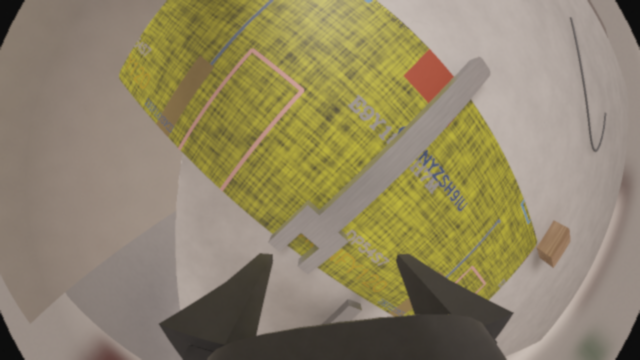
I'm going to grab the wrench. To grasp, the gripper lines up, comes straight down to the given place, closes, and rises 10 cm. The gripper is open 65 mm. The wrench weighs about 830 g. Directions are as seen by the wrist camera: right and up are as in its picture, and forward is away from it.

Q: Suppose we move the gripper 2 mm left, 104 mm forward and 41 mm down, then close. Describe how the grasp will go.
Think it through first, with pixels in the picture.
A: Open fingertips: (294, 259) and (357, 260)
Their height above the table: 5 mm
Way in: clear.
The fingers overlap it by 9 mm from their tips.
Width at the pads: 25 mm
Once gripped, the pads press on it about 20° from head-on.
Weight: about 830 g
Center of mass: (388, 164), 122 mm horizontally from the middle of where it's gripped
That's more twist than the pads can resist.
Answer: It swings in the fingers, since they grip too far from its center of mass.
